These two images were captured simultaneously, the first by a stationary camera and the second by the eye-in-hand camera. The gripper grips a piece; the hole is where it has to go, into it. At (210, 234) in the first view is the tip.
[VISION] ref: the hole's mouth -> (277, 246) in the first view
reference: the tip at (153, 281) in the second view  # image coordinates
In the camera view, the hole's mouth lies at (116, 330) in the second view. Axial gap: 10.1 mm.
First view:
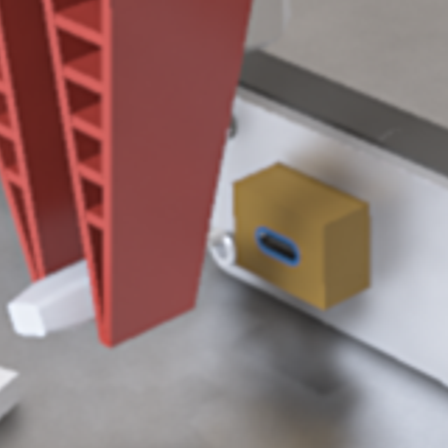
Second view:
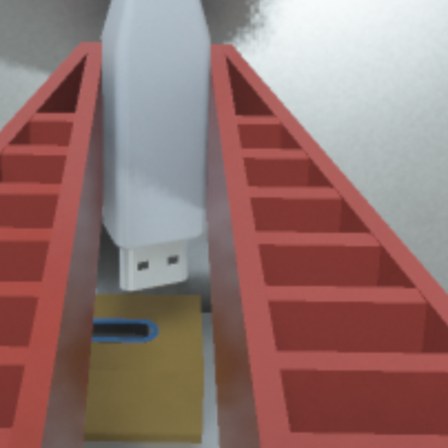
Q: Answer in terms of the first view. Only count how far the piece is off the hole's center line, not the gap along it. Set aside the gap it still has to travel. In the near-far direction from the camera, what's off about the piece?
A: It's too far from the camera.
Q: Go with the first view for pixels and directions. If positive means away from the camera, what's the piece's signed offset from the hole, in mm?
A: +1.1 mm
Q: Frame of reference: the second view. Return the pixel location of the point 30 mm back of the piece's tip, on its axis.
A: (155, 43)
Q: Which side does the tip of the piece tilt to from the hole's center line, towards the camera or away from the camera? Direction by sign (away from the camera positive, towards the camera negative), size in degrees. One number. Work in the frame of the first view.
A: 0.1
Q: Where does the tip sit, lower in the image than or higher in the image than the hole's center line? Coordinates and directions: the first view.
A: higher
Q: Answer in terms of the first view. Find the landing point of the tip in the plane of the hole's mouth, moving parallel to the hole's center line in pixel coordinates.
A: (257, 212)
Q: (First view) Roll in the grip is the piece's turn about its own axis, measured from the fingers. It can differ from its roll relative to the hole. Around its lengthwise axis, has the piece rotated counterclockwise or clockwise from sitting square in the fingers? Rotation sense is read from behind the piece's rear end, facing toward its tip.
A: counterclockwise
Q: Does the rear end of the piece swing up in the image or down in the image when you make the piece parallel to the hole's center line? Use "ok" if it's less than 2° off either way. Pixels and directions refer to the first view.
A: ok
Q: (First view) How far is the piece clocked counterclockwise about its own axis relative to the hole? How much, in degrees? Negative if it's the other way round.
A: 19.7
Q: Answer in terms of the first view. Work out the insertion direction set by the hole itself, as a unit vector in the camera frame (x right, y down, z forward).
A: [0.74, -0.37, 0.57]
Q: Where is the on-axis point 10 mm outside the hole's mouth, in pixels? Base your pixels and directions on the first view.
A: (231, 268)
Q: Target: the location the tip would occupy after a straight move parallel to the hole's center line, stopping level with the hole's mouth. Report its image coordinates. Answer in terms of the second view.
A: (153, 353)
